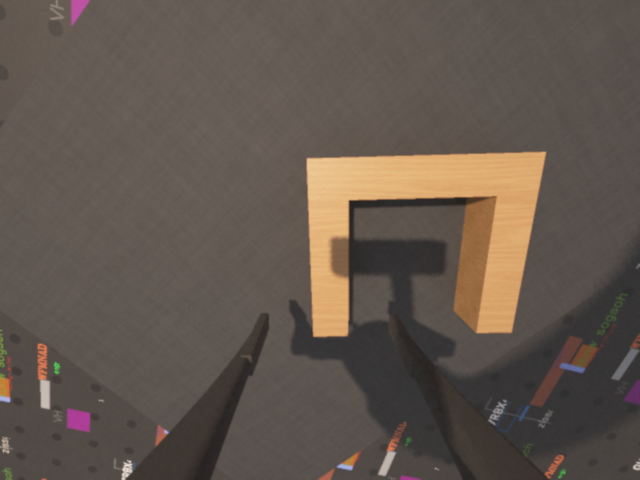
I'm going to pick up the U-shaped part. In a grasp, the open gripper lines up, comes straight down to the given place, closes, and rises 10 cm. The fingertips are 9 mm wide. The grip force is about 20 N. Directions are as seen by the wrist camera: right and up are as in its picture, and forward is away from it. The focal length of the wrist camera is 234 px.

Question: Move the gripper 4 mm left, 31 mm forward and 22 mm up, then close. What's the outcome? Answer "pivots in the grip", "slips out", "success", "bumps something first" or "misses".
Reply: success

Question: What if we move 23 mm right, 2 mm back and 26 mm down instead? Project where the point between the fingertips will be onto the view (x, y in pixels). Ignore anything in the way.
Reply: (365, 364)

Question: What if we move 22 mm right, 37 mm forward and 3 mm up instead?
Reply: (354, 301)

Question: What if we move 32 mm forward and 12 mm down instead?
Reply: (327, 322)

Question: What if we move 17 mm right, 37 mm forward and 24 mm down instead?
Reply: (348, 335)

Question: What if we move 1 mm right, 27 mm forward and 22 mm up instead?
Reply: (328, 280)

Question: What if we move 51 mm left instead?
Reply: (250, 321)
